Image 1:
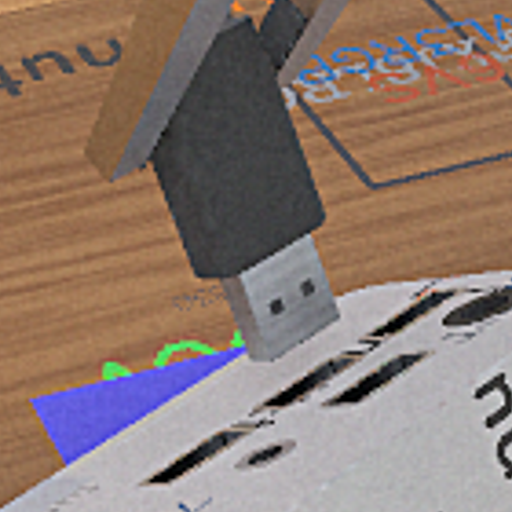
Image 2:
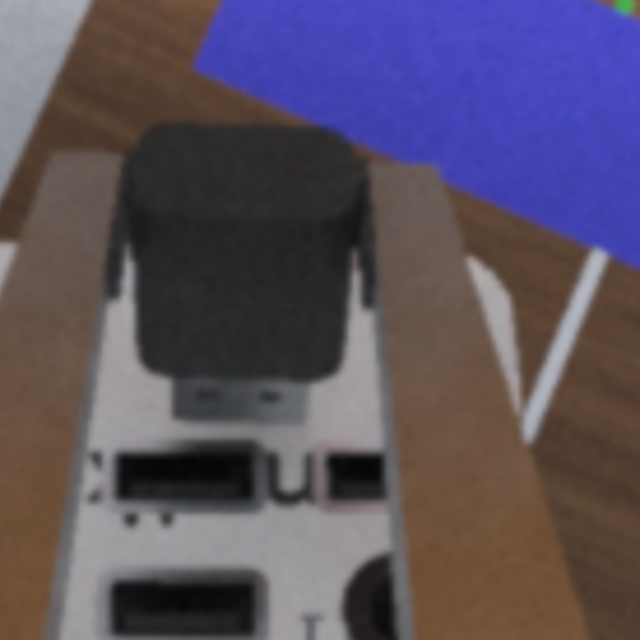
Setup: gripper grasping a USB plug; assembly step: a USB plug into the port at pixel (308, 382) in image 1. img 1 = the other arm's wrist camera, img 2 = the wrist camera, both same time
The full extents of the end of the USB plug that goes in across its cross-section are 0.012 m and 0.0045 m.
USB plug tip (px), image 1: (296, 340)
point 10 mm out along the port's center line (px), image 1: (277, 306)
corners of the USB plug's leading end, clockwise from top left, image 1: (249, 362), (318, 318), (342, 318), (272, 362)
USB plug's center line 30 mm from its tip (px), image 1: (210, 109)
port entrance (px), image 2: (184, 476)
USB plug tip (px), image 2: (239, 401)
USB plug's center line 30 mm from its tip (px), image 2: (243, 226)
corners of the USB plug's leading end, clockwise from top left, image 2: (173, 375), (307, 380), (307, 426), (170, 422)
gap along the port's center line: 3.6 mm
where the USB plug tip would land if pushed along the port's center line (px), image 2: (239, 420)
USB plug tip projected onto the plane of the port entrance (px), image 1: (306, 366)

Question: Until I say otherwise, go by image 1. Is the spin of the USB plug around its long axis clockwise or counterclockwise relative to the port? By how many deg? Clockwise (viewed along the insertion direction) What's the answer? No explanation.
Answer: clockwise, 2°

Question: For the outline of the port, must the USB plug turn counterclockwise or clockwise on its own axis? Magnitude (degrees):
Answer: counterclockwise, 2°

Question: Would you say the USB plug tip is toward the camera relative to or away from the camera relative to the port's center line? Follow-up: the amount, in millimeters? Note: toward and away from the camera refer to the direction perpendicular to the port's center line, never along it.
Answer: away, 7.3 mm

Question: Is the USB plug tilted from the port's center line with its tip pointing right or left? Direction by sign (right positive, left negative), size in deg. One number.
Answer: -2

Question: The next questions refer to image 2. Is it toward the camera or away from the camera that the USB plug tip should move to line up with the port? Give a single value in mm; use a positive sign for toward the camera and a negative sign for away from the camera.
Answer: 5.5

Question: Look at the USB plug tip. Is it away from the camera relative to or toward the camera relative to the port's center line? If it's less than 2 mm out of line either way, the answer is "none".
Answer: away
